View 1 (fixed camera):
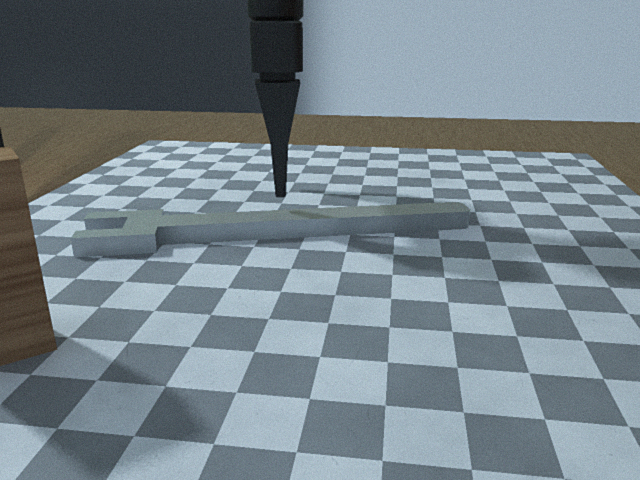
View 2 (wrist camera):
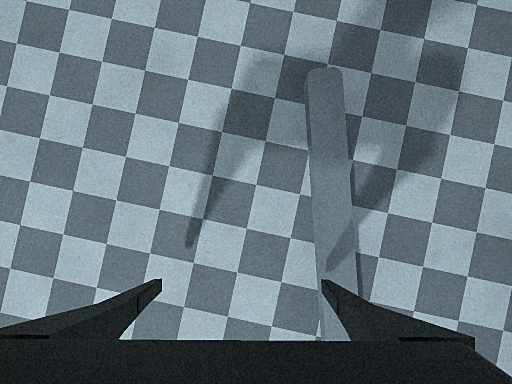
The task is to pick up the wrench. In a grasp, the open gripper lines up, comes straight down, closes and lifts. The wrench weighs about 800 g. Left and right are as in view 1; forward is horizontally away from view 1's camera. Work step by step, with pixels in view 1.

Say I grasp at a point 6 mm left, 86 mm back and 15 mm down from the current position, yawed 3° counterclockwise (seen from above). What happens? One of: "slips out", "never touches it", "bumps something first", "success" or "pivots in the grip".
Open fingertips: (261, 209) and (266, 261)
Their height above the table: 9 mm
Way in: clear.
The fingers overlap it by 5 mm from their tips.
Width at the pads: 23 mm
Once gripped, the pads press on it head-on.
Weight: about 800 g
Center of mass: (264, 224), 1 mm horizontally from the middle of where it's gripped
The pads can hold that.
Answer: success
